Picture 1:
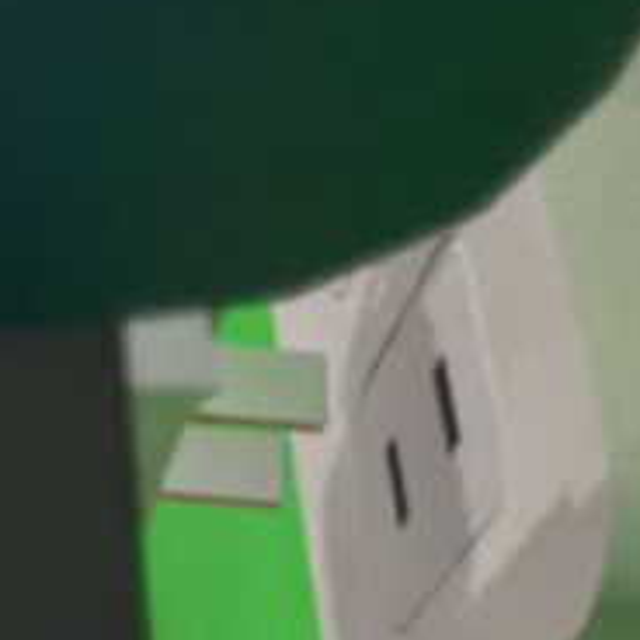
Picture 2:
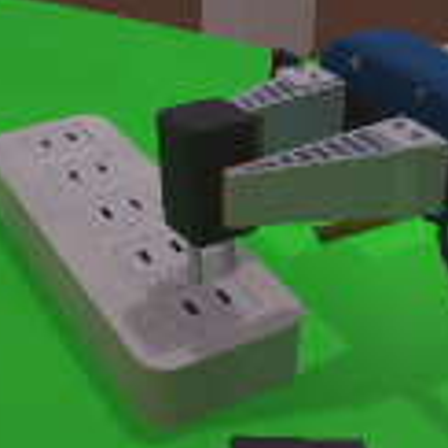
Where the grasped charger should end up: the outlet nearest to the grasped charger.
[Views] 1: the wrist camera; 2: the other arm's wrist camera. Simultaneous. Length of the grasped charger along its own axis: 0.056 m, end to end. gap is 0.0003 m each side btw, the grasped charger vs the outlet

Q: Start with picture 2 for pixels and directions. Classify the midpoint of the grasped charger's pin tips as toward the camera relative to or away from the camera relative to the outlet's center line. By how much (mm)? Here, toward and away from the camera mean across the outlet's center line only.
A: away, 1.0 mm
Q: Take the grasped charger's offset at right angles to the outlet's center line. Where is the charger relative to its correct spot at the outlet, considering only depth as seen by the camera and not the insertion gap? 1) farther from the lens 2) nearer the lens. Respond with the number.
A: 1
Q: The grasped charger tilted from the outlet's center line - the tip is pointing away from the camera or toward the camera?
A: toward
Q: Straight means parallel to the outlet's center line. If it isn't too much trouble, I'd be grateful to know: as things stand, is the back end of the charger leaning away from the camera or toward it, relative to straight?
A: Away
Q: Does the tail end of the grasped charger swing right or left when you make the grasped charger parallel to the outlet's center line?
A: right
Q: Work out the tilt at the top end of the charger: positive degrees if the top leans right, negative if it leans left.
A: -3°
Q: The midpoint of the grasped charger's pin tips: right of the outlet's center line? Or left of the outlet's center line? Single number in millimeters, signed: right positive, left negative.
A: +1.9
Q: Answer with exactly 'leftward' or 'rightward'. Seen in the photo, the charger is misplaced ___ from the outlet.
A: rightward
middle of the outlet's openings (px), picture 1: (420, 445)
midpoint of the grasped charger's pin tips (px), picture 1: (304, 435)
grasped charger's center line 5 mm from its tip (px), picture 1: (241, 429)
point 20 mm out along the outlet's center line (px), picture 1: (172, 449)
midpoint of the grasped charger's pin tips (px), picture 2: (213, 275)
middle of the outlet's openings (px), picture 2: (207, 301)
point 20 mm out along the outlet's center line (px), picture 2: (207, 251)
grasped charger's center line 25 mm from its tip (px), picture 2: (209, 206)
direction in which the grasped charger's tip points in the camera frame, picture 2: [0.03, 0.88, 0.47]
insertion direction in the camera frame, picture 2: [-0.02, 0.82, 0.56]
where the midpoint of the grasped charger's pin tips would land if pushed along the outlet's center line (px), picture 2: (213, 300)
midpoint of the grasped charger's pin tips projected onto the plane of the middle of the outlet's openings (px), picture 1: (429, 433)
